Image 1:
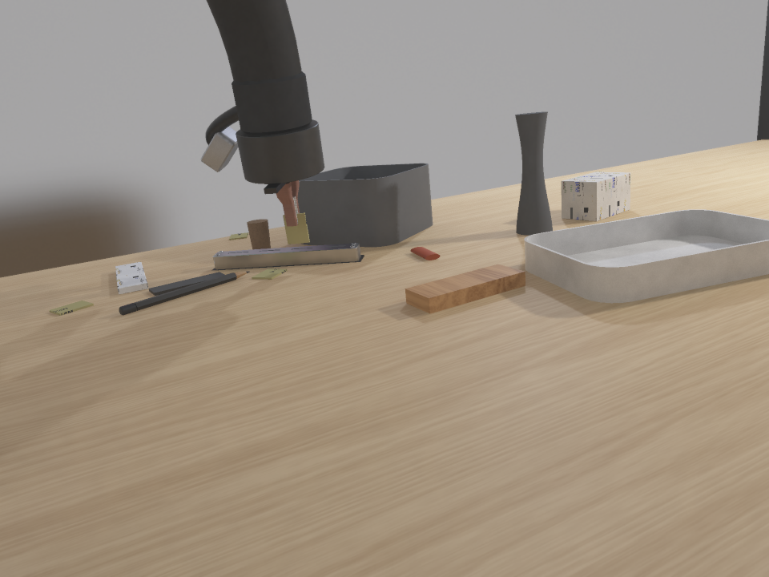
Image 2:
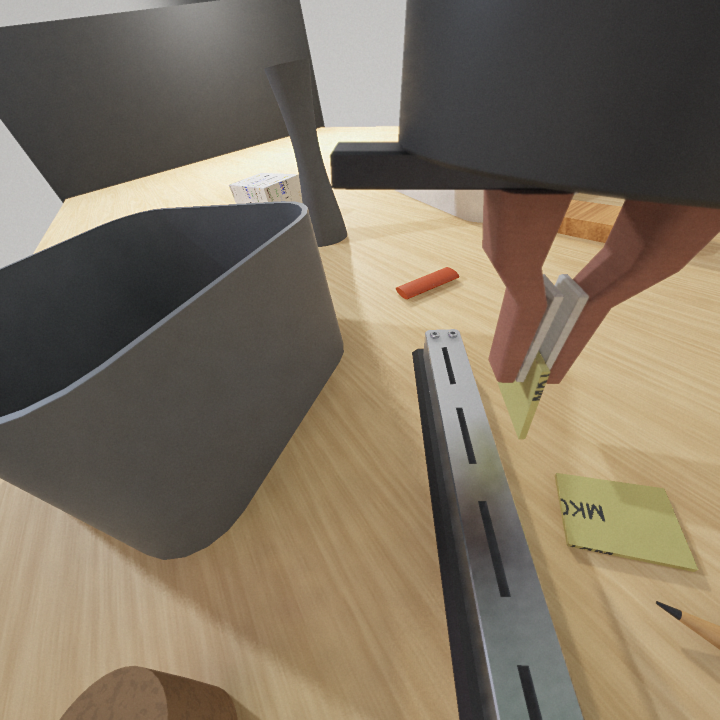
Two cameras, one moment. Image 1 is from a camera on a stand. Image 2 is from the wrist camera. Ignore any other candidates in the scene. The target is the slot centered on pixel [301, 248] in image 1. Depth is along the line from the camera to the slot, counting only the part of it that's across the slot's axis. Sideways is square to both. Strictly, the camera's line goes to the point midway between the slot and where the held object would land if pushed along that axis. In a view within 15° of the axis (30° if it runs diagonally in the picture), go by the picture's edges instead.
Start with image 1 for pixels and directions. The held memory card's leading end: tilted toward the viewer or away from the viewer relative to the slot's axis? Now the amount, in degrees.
5.2° toward
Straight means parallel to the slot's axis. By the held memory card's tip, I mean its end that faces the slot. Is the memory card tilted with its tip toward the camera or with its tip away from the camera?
It's tilted 5.2° with its tip toward the camera.
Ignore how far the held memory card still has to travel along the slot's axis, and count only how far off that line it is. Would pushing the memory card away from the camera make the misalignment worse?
No
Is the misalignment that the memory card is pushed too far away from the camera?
No
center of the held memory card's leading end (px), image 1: (298, 243)
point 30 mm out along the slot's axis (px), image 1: (297, 222)
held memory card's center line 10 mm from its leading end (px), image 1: (297, 234)
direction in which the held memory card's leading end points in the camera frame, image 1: [0.13, 0.95, 0.29]
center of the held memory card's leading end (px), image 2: (510, 409)
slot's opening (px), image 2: (465, 433)
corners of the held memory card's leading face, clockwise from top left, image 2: (497, 383), (503, 383), (525, 439), (518, 439)
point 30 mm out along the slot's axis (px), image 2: (480, 376)
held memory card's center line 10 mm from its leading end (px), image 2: (515, 391)
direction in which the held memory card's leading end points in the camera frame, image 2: [0.16, 0.71, 0.69]
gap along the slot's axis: 11 mm
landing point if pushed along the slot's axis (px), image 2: (503, 427)
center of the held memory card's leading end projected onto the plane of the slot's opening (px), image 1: (300, 252)
